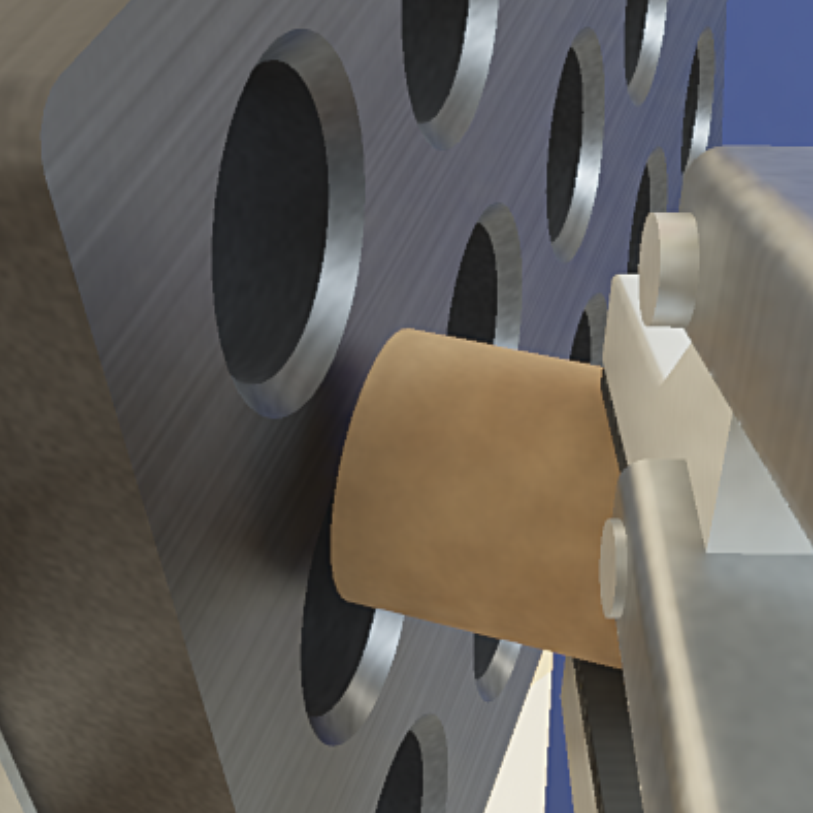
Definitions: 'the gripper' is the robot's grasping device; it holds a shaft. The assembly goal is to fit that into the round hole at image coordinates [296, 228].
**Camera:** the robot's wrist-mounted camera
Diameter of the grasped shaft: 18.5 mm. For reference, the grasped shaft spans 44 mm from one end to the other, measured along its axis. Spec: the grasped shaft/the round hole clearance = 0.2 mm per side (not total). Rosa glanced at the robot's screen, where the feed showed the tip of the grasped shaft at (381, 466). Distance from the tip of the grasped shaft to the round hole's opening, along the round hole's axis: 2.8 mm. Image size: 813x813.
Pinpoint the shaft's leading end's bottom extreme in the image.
(355, 600)

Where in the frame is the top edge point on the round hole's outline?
(315, 65)

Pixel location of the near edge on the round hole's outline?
(229, 207)

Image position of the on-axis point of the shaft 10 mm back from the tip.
(526, 498)

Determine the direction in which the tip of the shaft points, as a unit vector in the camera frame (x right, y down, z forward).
[-0.94, -0.22, 0.25]

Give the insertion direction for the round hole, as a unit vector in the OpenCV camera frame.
[-0.94, -0.15, 0.31]

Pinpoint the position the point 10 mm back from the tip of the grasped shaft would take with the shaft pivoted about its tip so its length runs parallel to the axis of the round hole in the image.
(526, 487)

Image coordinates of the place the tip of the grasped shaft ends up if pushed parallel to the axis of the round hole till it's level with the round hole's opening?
(343, 460)

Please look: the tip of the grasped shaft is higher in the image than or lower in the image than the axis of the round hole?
Lower

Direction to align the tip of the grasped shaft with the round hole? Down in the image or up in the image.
Up

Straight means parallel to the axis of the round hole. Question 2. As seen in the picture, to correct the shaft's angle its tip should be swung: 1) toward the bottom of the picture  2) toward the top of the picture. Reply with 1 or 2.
1

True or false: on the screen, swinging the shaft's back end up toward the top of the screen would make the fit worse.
False

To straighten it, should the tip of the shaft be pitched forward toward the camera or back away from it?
The tip should be pitched back away from the camera.

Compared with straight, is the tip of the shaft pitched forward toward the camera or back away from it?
The tip is pitched forward toward the camera.

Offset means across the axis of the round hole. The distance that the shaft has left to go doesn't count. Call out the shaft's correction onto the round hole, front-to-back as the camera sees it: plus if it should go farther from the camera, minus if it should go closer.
-12.6 mm

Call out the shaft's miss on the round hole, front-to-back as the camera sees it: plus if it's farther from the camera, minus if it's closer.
+12.6 mm
